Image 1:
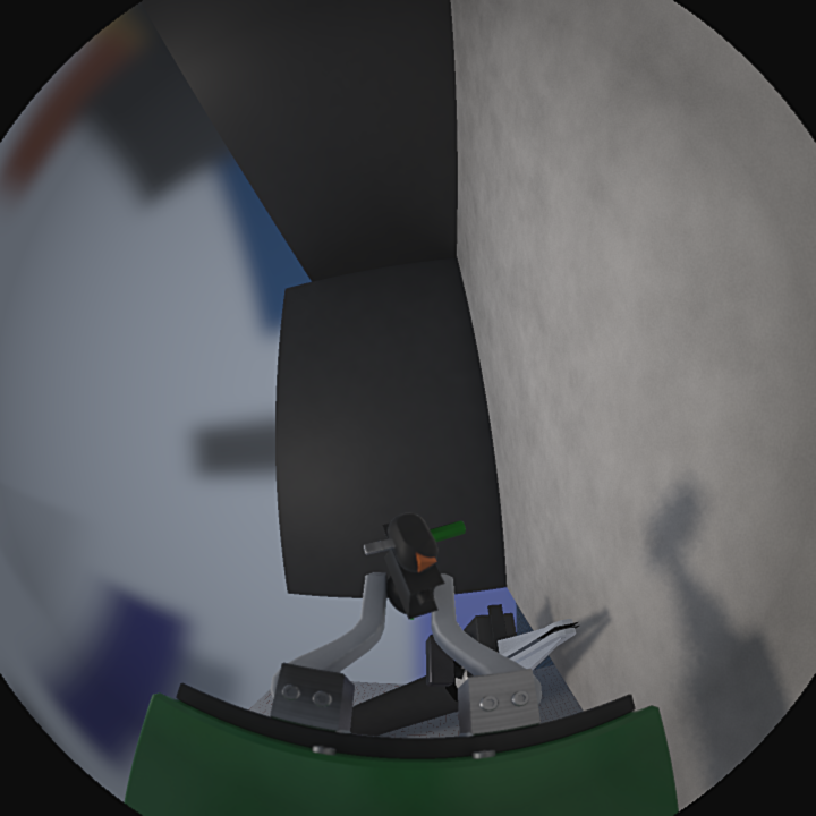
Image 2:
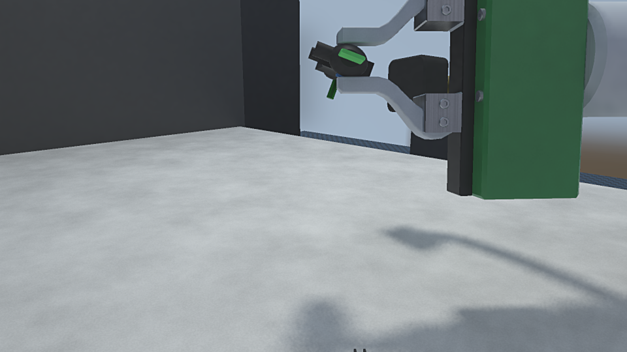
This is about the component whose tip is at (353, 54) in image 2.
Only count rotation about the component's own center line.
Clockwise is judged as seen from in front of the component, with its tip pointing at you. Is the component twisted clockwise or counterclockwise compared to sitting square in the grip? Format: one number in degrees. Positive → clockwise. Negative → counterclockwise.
21

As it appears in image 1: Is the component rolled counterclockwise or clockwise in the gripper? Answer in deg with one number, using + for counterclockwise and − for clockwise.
21

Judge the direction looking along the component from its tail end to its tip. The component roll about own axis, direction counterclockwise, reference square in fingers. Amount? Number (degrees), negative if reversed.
21

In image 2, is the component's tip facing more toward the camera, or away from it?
Toward

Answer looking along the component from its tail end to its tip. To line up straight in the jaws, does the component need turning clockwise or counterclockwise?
Clockwise
